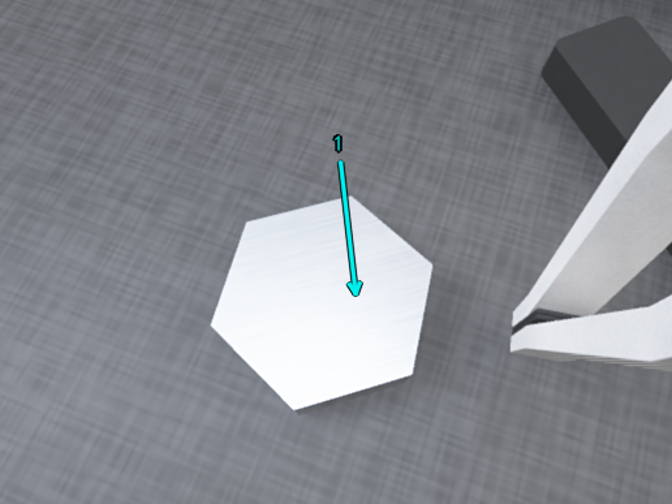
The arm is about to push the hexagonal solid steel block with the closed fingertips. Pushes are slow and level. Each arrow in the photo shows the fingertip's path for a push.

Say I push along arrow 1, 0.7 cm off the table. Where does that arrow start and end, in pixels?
From [340, 162] to [355, 293]

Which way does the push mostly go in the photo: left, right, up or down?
down

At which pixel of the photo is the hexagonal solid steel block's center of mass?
[325, 303]

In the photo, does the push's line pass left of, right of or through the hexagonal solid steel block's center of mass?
Right of it

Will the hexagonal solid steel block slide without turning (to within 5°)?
No.
